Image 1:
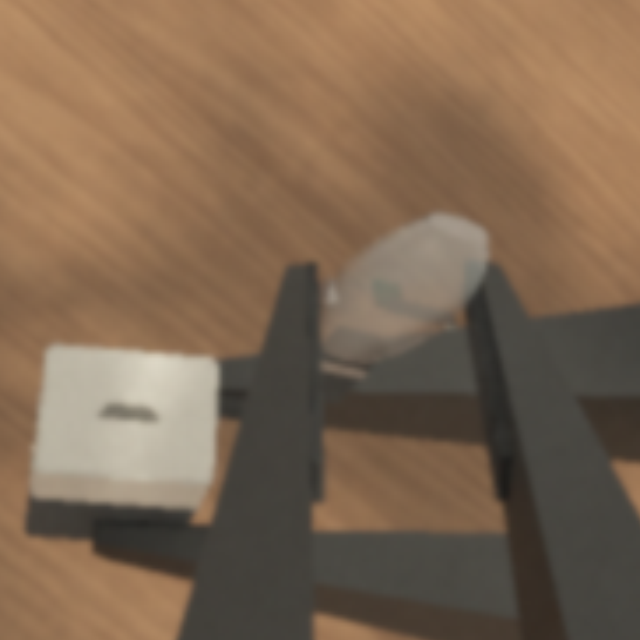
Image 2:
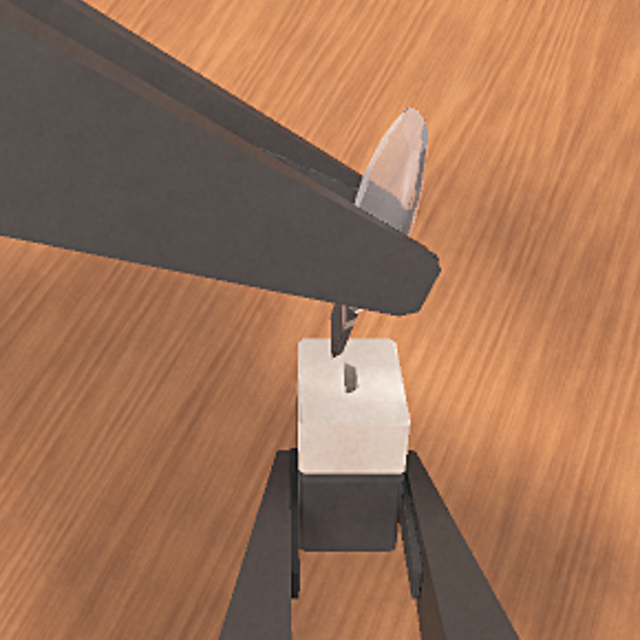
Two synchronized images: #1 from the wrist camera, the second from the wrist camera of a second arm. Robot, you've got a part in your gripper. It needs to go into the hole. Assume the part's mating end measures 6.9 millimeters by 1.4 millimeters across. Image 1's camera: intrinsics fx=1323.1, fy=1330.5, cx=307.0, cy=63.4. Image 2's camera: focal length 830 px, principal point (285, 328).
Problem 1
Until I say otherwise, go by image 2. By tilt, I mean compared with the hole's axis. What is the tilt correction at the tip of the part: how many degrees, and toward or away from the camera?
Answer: 15° toward the camera

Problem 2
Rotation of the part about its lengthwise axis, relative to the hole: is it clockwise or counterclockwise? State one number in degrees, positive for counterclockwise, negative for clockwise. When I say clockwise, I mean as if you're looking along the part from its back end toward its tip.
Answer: 1

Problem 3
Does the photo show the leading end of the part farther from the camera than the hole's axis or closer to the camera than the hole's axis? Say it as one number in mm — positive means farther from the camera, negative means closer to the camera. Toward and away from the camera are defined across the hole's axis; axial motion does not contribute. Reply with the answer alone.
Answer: -18.4

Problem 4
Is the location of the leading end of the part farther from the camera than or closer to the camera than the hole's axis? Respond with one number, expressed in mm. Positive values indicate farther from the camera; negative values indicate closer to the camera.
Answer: -18.4

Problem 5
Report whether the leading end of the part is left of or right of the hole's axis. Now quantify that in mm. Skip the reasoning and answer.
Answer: 2.2 mm left

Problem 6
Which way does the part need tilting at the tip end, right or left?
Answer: Right

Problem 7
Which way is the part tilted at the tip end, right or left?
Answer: Left
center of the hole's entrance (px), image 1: (128, 412)
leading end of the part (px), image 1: (309, 393)
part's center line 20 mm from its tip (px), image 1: (399, 292)
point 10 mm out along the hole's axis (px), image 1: (137, 381)
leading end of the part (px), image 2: (336, 337)
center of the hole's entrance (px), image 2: (350, 377)
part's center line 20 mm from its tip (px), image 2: (381, 217)
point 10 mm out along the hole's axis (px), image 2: (353, 324)
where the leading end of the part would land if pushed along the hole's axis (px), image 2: (331, 460)
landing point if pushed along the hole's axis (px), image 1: (274, 454)

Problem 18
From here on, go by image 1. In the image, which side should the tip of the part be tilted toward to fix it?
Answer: Right

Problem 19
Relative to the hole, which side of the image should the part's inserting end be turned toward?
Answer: Right

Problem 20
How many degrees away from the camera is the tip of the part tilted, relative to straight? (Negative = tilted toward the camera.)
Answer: -16°

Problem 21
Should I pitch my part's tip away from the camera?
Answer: Yes.
